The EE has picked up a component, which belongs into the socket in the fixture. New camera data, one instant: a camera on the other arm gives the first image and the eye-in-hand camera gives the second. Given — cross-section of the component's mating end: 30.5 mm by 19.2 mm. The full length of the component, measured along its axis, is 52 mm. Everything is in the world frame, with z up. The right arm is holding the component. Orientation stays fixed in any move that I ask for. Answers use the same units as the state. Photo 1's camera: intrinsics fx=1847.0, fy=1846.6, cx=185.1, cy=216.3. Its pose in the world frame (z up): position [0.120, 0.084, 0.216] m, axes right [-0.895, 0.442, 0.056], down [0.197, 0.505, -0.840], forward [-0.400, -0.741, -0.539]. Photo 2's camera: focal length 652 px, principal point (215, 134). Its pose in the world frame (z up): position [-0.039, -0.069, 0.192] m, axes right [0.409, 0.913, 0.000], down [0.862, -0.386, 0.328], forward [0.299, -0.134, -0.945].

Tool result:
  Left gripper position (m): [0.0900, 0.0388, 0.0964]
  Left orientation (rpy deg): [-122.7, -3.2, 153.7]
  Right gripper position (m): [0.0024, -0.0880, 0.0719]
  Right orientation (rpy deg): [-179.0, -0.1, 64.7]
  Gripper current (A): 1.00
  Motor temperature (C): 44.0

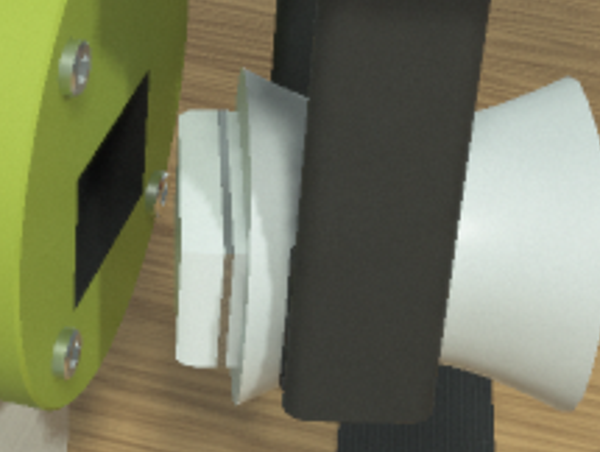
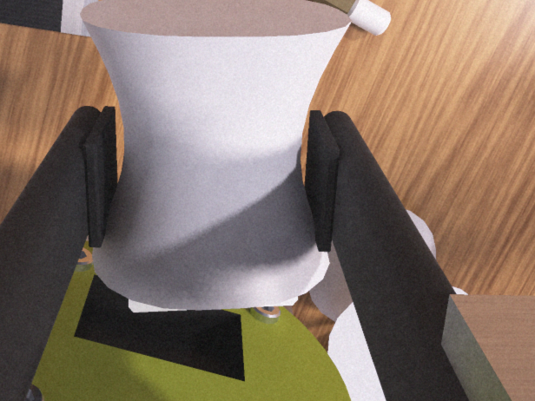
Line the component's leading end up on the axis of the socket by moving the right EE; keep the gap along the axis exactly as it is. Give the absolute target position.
[-0.0014, -0.0922, 0.0738]
